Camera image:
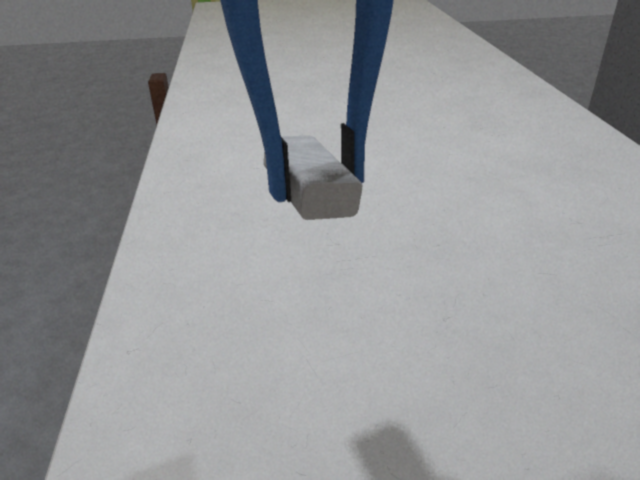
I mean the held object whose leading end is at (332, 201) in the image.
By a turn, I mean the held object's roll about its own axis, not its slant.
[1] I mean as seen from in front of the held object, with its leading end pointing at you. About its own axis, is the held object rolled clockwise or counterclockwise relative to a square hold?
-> clockwise

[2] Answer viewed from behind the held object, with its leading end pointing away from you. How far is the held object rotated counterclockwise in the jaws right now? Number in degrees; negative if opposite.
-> 9.6

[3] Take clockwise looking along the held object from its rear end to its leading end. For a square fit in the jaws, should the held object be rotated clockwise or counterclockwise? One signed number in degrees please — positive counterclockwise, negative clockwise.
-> -9.6

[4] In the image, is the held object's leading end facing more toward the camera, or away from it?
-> toward
